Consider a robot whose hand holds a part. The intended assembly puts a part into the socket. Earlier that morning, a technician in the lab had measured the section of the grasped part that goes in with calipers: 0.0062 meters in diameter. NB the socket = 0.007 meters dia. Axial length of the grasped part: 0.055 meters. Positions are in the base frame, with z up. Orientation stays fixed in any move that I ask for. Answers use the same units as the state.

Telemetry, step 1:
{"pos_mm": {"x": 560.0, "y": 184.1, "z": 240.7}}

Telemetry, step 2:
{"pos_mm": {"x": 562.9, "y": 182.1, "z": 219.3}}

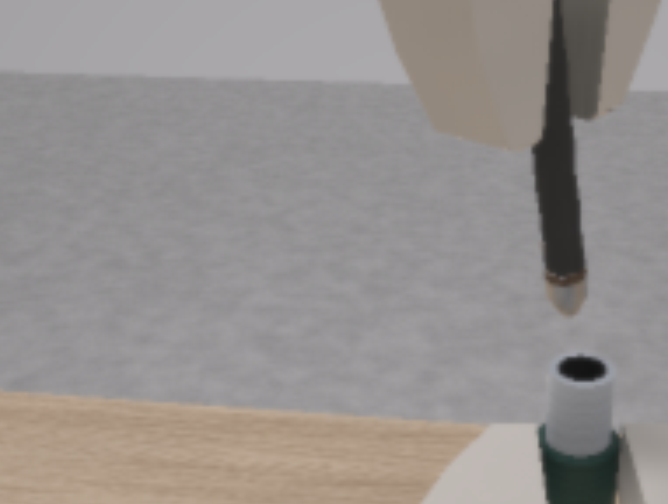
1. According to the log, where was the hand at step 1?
{"x": 560.0, "y": 184.1, "z": 240.7}
